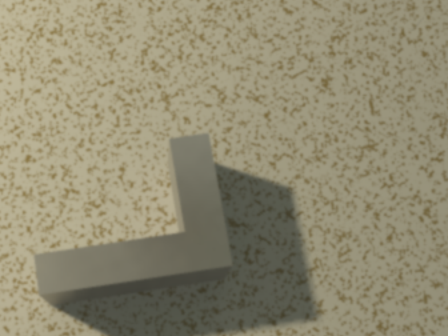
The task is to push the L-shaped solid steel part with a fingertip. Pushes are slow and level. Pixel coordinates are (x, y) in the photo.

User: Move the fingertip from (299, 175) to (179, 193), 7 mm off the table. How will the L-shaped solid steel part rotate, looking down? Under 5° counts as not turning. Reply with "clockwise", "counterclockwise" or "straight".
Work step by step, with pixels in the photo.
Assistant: In the photo, it goes mostly left.
The center of mass is at (155, 241). Projected to the push's height, it's at (155, 246).
The push's line passes above the center of mass.
Pushing left, above the center of mass, turns it counterclockwise.
Answer: counterclockwise
